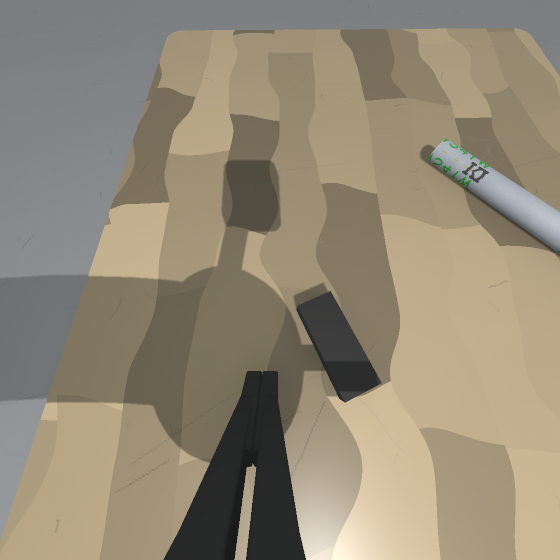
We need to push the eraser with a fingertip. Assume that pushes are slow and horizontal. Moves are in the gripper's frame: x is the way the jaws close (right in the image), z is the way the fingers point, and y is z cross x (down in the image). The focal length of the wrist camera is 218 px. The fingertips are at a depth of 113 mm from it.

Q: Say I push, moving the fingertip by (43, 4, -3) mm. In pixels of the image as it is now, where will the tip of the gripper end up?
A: (346, 389)

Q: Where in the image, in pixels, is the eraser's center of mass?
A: (334, 342)

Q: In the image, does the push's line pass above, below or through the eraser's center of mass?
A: Below it

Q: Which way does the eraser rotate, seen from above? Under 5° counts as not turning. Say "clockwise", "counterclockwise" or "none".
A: counterclockwise
